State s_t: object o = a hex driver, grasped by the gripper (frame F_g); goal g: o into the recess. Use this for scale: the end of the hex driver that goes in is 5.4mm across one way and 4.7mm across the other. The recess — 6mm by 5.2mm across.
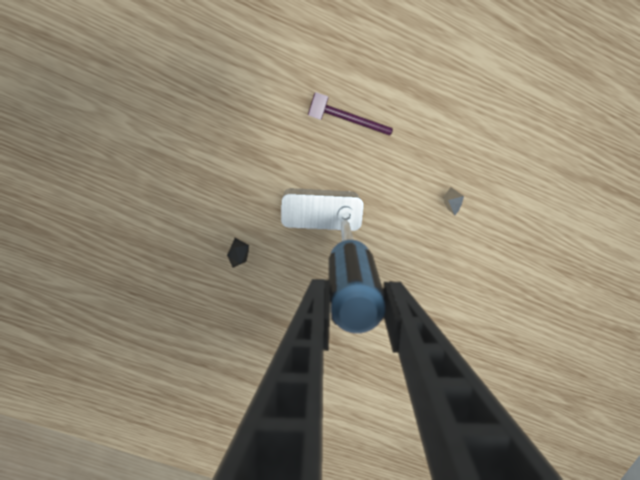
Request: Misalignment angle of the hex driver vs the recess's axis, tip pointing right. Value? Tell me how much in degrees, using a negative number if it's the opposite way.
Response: +3

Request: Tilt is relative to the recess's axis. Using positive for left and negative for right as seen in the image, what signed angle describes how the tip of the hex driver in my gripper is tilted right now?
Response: -3°

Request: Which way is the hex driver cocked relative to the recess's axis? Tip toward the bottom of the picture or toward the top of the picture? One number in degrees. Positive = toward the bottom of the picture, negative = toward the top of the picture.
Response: -1

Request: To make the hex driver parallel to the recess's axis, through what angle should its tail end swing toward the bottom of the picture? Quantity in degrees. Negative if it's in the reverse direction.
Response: -1

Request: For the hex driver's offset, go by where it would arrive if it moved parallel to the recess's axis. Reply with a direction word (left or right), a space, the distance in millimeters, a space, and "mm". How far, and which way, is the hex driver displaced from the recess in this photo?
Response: left 2.5 mm

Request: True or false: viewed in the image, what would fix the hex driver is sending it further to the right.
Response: True

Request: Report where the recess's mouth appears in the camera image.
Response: [346, 216]

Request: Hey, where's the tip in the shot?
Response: [345, 224]

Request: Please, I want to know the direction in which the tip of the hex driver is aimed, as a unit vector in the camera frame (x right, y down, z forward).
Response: [0.00, -0.31, 0.95]

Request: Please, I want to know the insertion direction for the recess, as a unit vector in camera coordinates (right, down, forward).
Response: [-0.05, -0.29, 0.96]

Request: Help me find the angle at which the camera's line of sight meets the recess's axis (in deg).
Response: 15°

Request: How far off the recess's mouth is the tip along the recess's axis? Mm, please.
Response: Hard to tell from nearly end-on: probably 16 to 43 mm. A side view would help.

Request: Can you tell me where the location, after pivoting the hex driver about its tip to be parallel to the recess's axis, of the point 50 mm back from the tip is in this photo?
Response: [355, 252]

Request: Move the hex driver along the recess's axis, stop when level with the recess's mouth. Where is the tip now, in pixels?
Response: [342, 215]
